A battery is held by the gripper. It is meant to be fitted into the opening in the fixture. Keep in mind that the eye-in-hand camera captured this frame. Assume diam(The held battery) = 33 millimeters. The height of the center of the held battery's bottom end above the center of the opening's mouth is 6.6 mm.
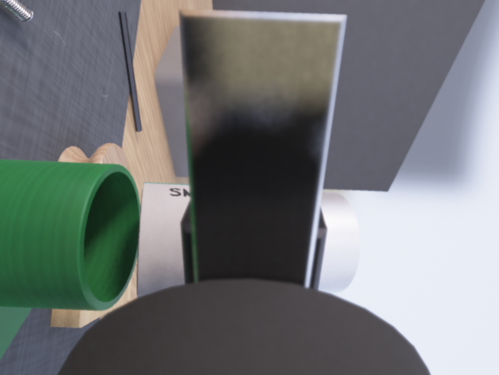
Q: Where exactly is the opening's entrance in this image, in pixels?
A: [116, 235]
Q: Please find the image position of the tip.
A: [140, 240]
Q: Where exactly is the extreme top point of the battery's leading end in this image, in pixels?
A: [143, 182]
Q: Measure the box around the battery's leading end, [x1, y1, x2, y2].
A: [136, 182, 143, 301]
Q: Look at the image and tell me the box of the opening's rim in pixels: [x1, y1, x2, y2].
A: [83, 171, 139, 302]
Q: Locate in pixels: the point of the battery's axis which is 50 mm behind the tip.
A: [301, 241]
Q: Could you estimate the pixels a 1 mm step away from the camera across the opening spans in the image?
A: 1.5
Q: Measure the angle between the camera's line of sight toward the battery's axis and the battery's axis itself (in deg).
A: 88 degrees
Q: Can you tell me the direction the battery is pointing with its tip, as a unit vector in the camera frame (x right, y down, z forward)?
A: [-0.96, -0.05, -0.29]
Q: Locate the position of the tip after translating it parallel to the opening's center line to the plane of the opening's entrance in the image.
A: [117, 239]
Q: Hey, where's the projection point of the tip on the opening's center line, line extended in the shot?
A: [140, 236]
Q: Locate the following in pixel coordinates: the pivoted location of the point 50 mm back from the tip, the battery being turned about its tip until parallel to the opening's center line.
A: [317, 247]
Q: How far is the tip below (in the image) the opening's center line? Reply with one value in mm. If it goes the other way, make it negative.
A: 1.2
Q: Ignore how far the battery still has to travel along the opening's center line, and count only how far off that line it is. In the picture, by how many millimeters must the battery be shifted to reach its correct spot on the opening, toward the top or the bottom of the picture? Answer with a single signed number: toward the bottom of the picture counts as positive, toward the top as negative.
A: -1.2 mm
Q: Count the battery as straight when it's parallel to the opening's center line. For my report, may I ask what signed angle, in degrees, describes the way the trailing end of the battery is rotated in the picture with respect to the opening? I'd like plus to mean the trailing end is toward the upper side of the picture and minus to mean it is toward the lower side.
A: +2°
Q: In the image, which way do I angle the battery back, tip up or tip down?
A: Tip up
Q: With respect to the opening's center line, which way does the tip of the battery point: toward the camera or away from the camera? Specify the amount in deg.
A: toward, 17 degrees
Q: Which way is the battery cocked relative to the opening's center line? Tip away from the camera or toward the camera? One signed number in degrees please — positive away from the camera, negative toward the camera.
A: -17
